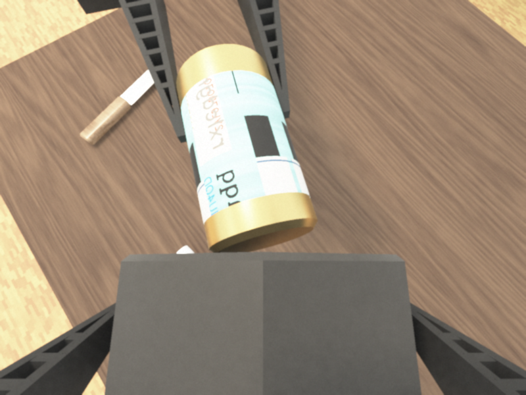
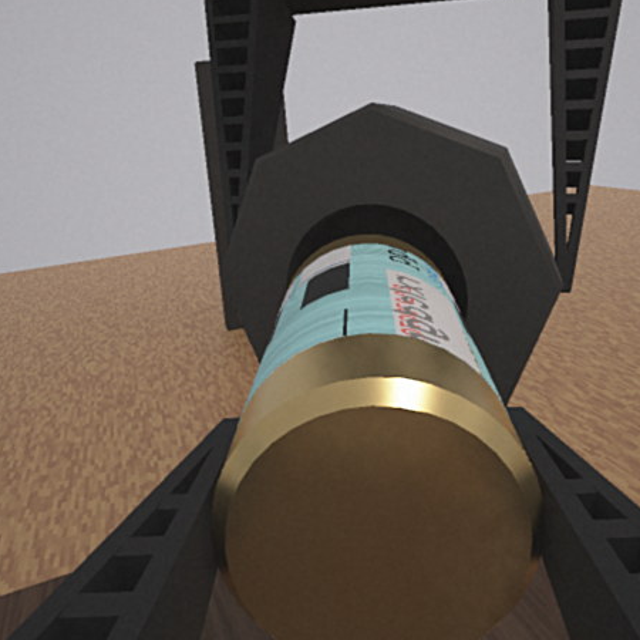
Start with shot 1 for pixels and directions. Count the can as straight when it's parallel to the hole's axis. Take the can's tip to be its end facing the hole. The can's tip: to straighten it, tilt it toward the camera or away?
Away, by 3°.
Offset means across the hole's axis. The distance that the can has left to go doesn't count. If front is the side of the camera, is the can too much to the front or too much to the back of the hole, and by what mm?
Too much to the back, 2.3 mm.
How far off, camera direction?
2.3 mm too far from the camera.
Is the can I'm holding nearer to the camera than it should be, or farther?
It's farther than it should be.
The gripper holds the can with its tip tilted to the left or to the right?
The tip is tilted to the right.
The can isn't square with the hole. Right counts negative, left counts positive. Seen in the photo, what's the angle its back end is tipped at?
15°
